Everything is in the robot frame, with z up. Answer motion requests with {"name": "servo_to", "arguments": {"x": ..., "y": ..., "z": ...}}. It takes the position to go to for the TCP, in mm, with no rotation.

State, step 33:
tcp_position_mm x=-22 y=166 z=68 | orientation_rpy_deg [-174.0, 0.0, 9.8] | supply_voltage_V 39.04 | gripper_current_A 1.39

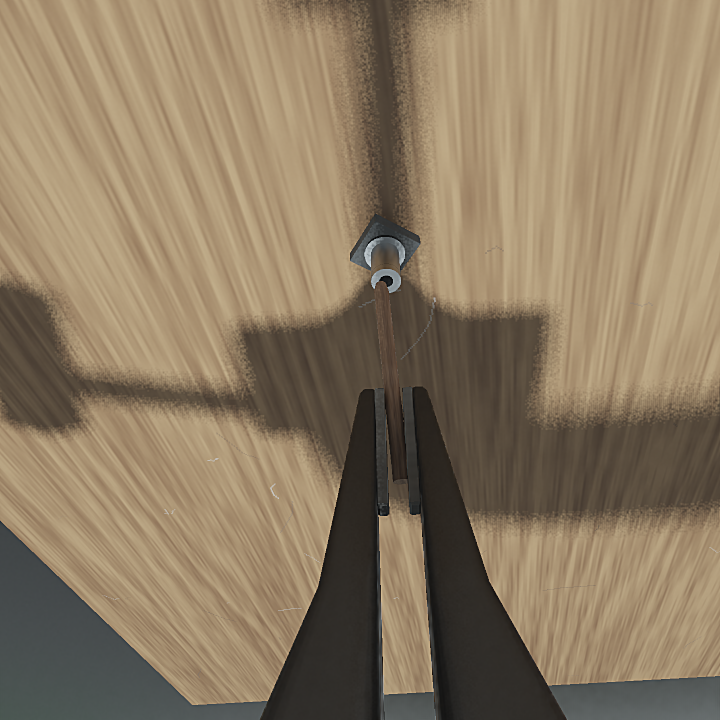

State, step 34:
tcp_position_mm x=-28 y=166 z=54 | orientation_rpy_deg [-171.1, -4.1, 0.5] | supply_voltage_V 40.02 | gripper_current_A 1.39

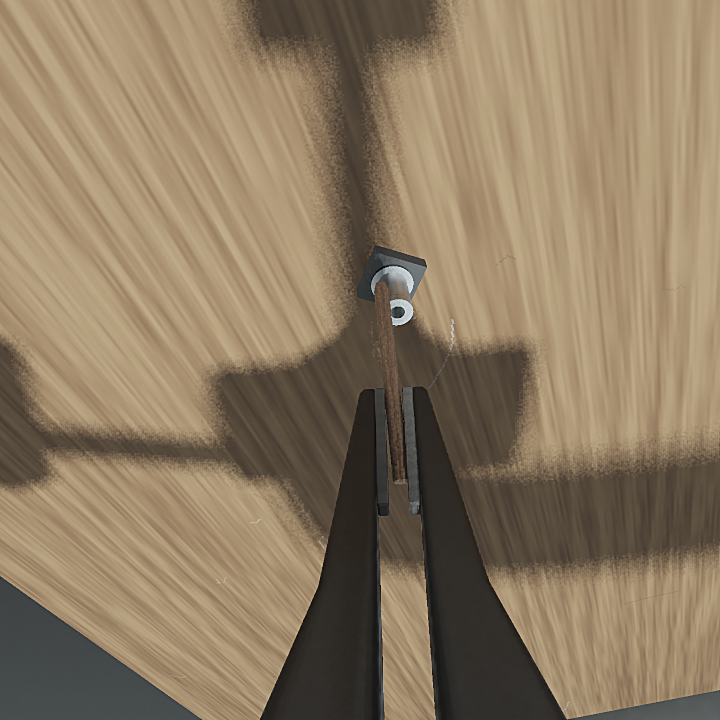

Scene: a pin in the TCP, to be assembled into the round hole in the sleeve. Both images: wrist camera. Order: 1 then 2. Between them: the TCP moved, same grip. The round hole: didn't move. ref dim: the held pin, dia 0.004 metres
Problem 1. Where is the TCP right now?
x=-28 y=166 z=54

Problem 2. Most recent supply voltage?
40.02 V
